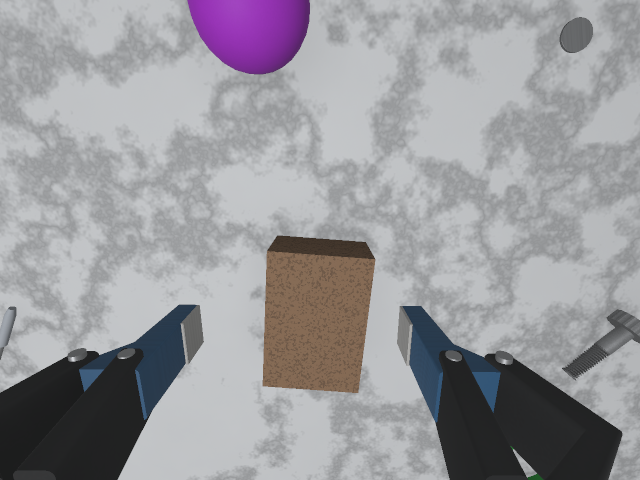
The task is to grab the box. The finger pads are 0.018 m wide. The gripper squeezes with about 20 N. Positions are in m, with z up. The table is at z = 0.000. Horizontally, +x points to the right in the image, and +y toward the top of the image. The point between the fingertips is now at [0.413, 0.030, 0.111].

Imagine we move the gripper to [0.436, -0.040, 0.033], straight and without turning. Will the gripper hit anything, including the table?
Yes
